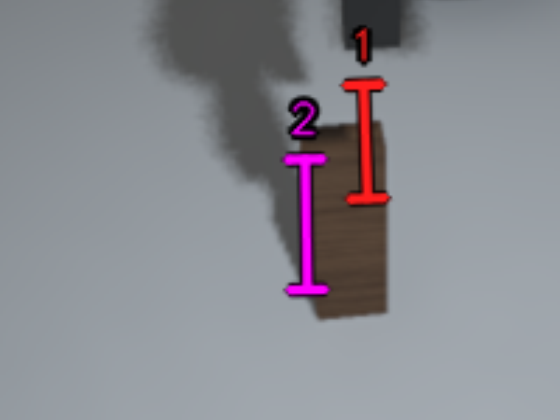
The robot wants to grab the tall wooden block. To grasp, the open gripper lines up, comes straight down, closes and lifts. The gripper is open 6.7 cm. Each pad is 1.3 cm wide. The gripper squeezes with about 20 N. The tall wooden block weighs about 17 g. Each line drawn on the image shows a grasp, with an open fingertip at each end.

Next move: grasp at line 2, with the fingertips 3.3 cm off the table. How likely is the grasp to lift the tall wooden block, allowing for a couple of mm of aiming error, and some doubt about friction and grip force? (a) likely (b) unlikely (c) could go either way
a
